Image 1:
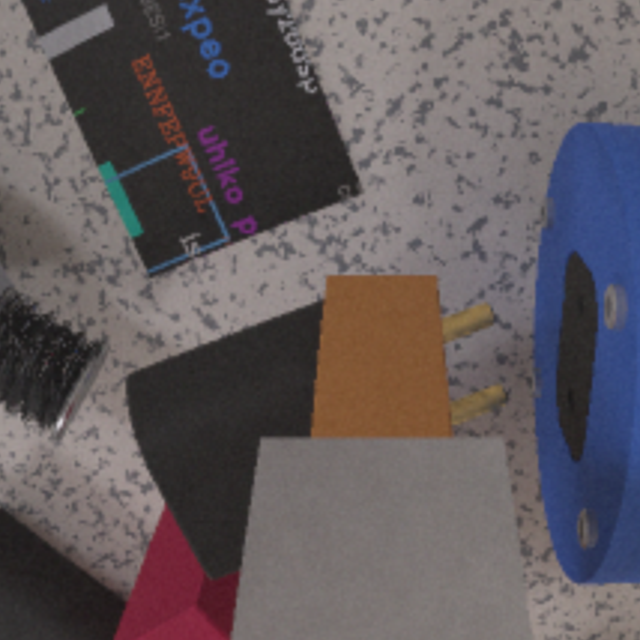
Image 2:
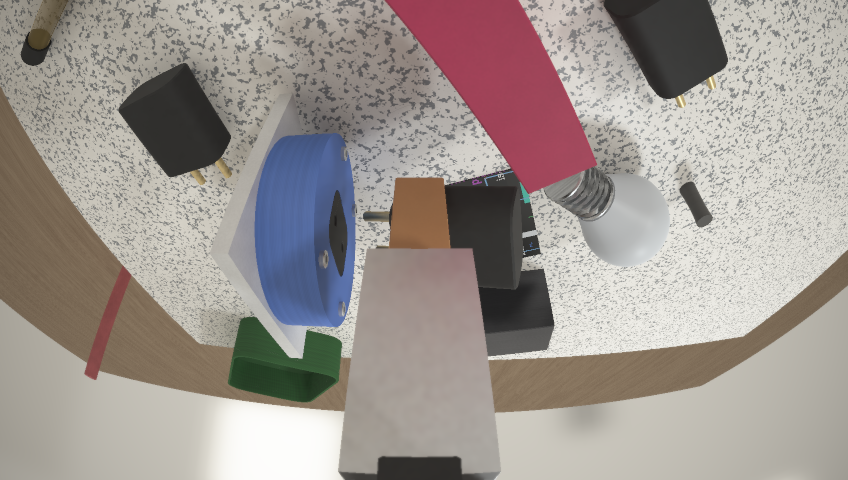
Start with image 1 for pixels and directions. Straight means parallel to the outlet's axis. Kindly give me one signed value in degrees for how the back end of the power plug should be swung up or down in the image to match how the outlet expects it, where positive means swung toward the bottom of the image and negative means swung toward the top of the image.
-20°
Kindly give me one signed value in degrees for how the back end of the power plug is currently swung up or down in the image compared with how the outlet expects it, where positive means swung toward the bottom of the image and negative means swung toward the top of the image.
+20°
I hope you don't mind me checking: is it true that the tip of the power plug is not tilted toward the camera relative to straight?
Yes
